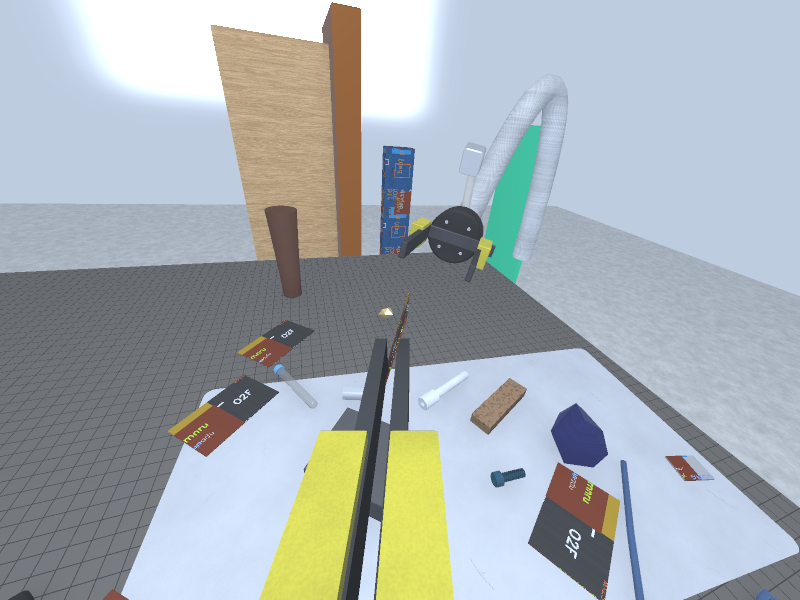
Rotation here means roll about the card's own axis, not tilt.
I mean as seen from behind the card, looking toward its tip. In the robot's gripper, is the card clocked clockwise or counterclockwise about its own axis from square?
Clockwise
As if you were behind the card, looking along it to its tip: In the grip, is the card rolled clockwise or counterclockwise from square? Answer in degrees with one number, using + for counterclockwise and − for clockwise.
-18
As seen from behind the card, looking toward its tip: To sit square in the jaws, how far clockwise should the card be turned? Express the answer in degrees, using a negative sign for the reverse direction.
-18
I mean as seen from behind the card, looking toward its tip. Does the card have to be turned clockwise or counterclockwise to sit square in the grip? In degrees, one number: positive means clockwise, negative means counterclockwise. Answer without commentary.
-18
